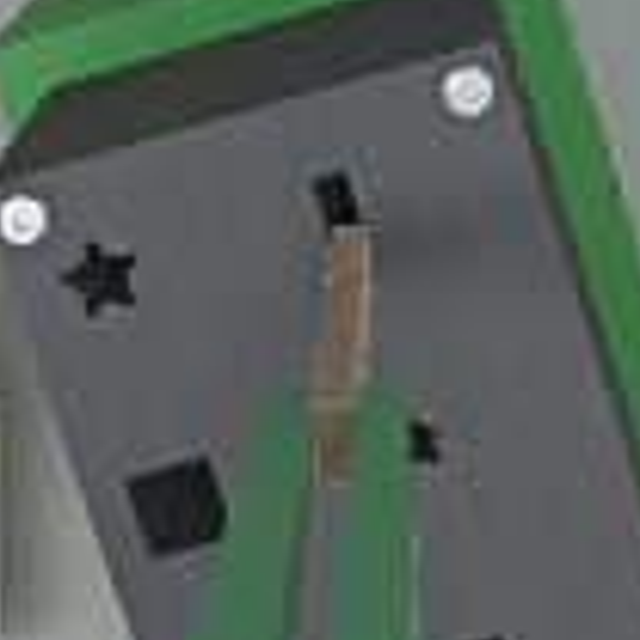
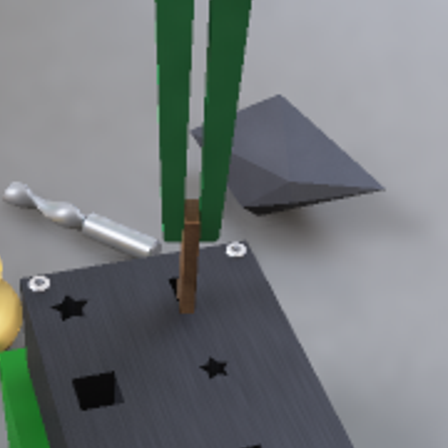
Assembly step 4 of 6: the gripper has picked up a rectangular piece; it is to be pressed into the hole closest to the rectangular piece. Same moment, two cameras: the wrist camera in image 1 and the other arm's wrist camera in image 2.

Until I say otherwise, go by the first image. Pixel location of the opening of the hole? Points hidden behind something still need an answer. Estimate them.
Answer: x=339, y=211

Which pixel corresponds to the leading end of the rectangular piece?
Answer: x=352, y=258

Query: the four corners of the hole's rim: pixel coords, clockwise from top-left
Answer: x=310, y=180, x=344, y=170, x=368, y=242, x=334, y=251

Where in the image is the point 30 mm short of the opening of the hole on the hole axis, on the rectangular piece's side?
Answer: x=322, y=322

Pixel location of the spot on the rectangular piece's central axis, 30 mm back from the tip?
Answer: x=339, y=396

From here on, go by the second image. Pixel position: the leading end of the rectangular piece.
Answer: x=186, y=301

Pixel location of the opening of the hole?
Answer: x=180, y=288

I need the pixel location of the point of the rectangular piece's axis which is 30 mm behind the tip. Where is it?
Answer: x=190, y=232

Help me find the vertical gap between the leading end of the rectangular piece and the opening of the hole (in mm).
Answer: 0.5 mm

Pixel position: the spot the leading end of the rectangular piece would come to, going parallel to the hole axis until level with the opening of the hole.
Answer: x=186, y=303

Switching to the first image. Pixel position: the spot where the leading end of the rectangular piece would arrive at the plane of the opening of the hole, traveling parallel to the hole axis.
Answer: x=352, y=256

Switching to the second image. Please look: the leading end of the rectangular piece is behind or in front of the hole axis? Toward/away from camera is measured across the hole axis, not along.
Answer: in front

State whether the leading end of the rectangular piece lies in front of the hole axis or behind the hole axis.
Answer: in front

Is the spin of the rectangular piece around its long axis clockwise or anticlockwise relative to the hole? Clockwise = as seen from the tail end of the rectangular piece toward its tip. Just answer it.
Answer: clockwise

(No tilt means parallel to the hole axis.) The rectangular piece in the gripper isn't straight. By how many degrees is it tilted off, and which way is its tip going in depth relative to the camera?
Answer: 5°, tip away from the camera

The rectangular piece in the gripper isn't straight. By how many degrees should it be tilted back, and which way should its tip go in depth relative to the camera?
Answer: 5°, tip toward the camera

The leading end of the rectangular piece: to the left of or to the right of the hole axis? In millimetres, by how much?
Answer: right, 2.0 mm

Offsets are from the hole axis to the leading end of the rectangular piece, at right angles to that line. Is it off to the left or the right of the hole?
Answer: right

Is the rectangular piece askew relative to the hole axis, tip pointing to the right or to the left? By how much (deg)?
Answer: 0°

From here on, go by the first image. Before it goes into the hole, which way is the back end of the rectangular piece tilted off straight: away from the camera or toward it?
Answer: The back end is tilted 5° away from the camera.

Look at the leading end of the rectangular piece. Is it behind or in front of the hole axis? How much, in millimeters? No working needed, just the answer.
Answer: behind, 6.3 mm

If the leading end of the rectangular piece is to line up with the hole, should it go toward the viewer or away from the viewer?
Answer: toward
